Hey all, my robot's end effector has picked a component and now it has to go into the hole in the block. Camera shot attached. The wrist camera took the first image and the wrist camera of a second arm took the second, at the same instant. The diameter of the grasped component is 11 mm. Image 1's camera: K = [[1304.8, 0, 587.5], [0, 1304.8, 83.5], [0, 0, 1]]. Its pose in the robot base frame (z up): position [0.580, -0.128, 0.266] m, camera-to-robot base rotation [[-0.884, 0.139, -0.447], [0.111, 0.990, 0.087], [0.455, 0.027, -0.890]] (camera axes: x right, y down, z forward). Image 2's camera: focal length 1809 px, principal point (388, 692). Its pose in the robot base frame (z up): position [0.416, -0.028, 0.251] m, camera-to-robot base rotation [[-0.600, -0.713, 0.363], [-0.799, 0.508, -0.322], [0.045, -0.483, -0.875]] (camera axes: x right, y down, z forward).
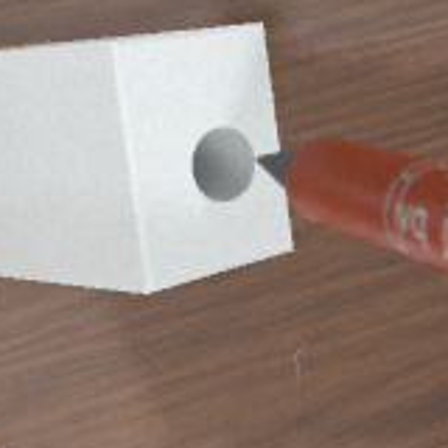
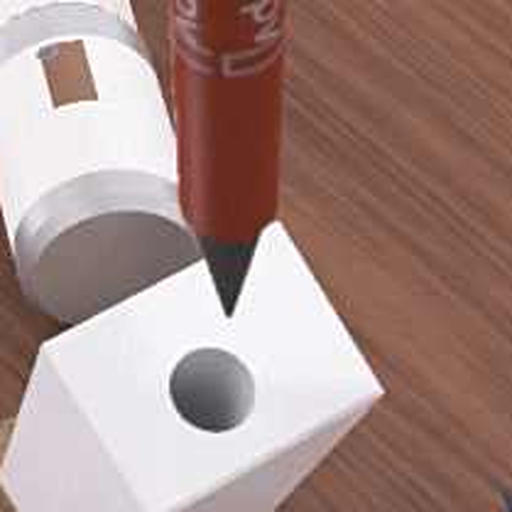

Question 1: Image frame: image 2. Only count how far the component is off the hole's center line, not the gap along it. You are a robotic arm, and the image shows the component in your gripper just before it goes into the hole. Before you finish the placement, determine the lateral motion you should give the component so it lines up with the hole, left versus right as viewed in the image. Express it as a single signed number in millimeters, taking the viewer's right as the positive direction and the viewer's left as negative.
+1 mm
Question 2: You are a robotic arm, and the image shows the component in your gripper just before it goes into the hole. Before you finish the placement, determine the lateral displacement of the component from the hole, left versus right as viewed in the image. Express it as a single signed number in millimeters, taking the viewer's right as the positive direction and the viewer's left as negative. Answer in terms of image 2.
-1 mm
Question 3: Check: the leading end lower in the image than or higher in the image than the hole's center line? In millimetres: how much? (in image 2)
5 mm higher
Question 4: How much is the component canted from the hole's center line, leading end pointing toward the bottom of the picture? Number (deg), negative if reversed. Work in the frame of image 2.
+11.8
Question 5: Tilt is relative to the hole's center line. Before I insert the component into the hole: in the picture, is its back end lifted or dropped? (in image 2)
Lifted
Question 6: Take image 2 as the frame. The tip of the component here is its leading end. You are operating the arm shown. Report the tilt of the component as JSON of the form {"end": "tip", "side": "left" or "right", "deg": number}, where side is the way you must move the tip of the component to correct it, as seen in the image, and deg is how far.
{"end": "tip", "side": "left", "deg": 11.8}
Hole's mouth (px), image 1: (224, 164)
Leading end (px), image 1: (259, 159)
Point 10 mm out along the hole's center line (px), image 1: (265, 164)
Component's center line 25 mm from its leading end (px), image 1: (333, 181)
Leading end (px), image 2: (228, 315)
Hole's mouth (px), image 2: (212, 389)
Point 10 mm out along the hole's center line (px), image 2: (228, 365)
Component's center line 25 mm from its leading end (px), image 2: (228, 189)
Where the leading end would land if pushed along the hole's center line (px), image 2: (205, 354)
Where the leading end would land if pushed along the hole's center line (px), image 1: (197, 159)
